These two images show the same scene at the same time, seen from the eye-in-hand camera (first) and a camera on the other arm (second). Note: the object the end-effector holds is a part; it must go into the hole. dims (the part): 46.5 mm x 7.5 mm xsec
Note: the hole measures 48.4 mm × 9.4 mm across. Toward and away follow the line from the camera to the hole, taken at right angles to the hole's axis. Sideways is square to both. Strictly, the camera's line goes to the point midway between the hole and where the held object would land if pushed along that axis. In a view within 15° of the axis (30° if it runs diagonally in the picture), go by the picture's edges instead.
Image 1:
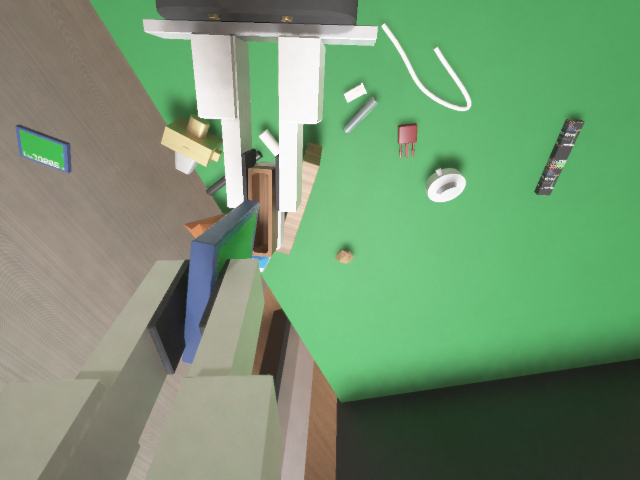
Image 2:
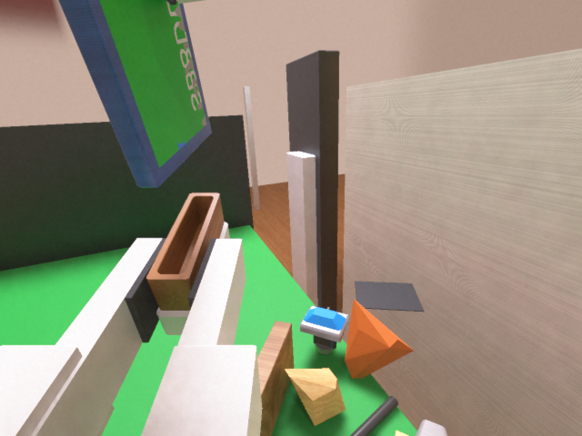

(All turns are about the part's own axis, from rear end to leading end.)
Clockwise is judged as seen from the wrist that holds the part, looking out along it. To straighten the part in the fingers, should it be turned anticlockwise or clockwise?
anticlockwise
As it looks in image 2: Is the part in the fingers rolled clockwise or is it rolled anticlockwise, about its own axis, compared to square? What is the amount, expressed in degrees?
clockwise, 12 deg
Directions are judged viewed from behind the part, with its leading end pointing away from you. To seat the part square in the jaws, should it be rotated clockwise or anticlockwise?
anticlockwise
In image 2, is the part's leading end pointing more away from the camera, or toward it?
away
